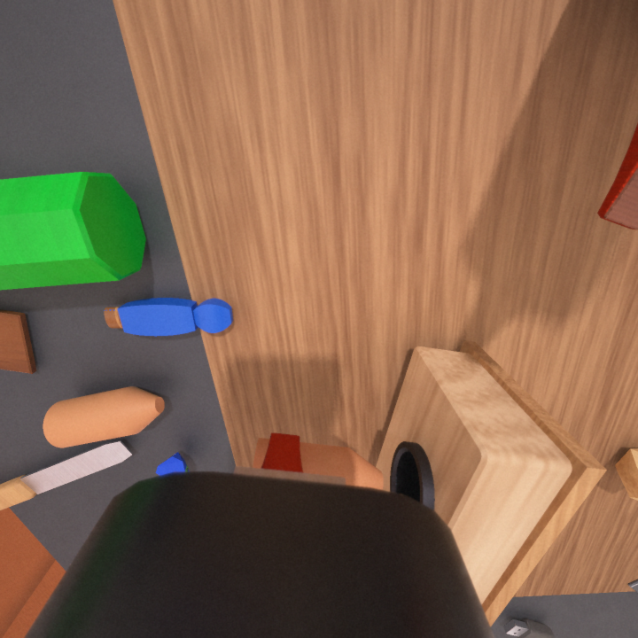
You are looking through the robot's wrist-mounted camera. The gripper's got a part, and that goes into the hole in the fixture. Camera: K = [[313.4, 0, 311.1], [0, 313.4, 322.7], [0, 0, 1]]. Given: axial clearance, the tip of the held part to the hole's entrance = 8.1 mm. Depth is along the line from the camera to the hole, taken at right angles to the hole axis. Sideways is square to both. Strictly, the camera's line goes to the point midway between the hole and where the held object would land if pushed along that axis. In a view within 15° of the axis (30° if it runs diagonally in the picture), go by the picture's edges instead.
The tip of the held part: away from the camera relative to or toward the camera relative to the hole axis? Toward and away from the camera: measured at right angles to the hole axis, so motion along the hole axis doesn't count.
Away

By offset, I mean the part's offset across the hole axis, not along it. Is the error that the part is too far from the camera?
Yes

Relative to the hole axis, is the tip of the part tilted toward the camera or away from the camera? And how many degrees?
0°

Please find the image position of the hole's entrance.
[404, 487]

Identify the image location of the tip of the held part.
[380, 481]

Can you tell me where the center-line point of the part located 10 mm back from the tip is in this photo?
[355, 478]

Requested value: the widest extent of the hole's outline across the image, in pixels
76 px

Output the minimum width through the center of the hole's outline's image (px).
26 px

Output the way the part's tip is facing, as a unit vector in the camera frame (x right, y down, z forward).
[0.99, 0.13, 0.06]

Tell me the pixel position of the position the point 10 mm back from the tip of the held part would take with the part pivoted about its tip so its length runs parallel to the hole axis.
[355, 478]

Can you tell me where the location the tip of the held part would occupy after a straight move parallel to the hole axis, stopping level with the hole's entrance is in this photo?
[400, 483]
